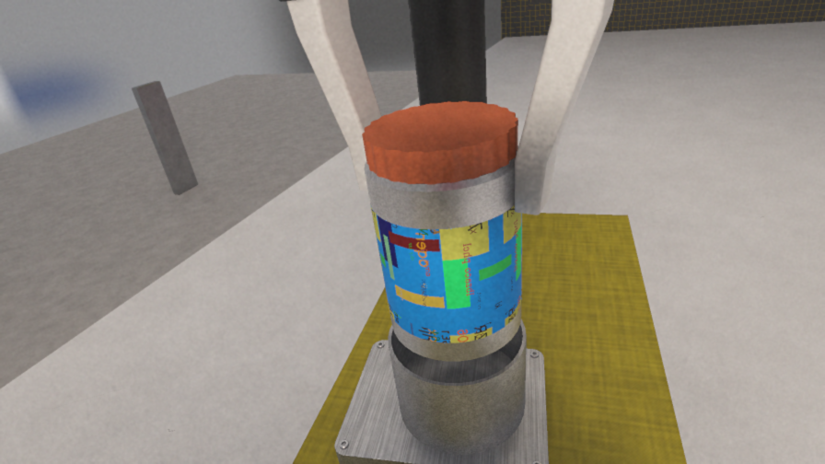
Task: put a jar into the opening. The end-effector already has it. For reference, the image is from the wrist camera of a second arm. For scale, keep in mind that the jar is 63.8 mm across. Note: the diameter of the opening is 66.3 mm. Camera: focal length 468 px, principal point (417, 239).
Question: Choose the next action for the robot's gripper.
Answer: It's lined up and straight, so push it straight in.
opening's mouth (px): (455, 332)
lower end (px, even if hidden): (455, 316)
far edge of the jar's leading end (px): (452, 281)
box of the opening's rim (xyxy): [391, 292, 522, 383]
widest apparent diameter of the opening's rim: 131 px
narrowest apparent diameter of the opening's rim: 90 px
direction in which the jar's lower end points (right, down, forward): [0.11, 0.85, 0.51]
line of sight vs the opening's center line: 48°
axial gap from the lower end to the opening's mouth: 10 mm
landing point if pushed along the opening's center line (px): (457, 331)
